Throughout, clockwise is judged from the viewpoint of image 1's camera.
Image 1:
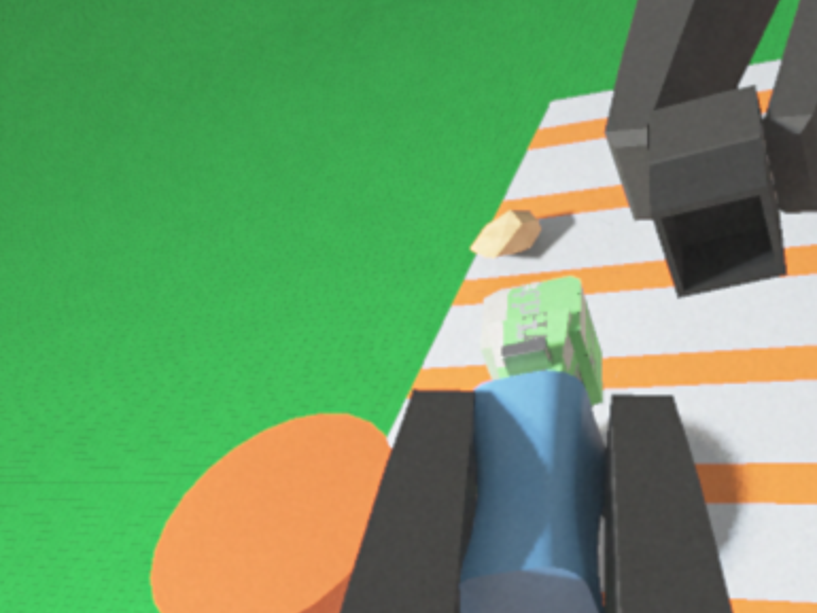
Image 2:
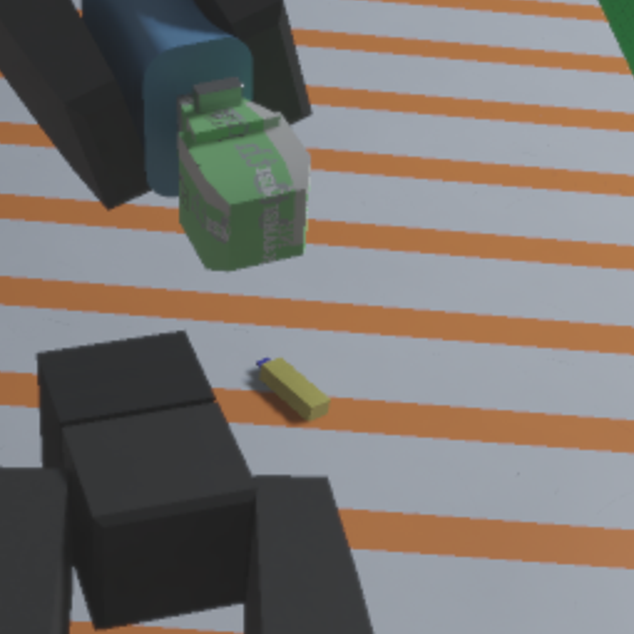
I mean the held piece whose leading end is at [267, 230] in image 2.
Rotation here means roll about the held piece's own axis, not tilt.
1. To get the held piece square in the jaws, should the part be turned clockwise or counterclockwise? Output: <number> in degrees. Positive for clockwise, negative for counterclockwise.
+16.0
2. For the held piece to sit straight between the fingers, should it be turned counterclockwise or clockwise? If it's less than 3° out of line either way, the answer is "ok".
Clockwise
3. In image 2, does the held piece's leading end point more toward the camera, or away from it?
Toward
